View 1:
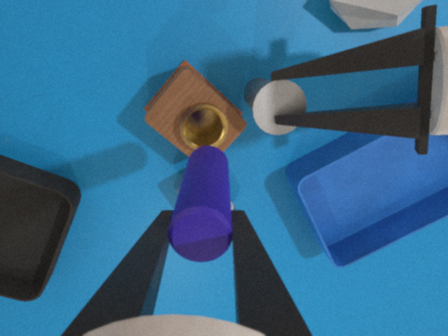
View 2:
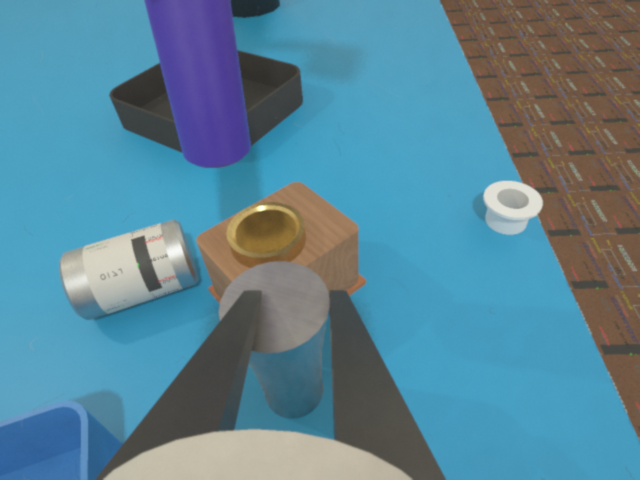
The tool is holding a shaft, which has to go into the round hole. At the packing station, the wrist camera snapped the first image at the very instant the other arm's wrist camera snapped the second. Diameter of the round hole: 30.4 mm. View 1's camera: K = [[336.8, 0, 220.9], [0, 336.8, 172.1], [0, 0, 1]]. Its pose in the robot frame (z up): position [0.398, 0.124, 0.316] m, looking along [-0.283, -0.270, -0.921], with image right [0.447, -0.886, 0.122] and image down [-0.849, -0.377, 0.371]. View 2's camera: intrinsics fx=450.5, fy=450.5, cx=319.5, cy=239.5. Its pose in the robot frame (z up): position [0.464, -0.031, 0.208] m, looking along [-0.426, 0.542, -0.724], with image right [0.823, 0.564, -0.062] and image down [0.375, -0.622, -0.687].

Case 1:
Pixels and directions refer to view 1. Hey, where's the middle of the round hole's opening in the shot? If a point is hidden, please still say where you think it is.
[204, 128]

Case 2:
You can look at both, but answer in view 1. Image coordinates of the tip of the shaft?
[208, 164]

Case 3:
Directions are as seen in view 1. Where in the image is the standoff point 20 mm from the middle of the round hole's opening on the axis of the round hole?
[206, 135]

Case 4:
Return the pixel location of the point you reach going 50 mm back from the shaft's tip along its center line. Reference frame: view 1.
[204, 194]

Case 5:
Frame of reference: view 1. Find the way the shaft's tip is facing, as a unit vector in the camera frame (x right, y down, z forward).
[0.00, -0.36, 0.93]

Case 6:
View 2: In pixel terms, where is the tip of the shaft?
[218, 153]

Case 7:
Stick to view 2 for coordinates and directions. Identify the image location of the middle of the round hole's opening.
[265, 228]

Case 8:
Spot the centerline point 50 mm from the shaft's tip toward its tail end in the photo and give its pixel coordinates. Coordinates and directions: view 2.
[193, 27]

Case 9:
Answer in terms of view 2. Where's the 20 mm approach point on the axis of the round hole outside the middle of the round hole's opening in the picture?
[259, 197]

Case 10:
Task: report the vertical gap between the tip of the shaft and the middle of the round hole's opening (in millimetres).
43 mm

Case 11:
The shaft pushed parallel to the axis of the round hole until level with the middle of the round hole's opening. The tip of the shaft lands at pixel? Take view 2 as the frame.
[237, 225]

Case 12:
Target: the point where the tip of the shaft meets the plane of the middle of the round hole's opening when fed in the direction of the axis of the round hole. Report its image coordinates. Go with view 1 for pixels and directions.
[203, 145]

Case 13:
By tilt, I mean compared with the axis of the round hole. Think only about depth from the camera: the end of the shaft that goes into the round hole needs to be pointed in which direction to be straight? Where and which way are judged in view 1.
Toward the camera

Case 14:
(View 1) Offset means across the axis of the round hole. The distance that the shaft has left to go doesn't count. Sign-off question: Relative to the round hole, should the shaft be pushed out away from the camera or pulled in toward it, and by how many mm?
In toward the camera, 14 mm

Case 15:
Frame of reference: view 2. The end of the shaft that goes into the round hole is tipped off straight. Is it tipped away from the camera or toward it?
toward

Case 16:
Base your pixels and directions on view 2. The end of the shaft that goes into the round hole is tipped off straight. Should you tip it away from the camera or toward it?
away

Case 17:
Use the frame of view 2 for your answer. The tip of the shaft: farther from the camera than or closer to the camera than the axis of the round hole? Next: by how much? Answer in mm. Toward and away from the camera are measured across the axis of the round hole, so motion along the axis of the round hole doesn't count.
Farther, 6 mm

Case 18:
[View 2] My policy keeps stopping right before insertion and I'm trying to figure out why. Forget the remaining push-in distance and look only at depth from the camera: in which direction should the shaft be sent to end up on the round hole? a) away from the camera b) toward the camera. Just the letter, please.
b
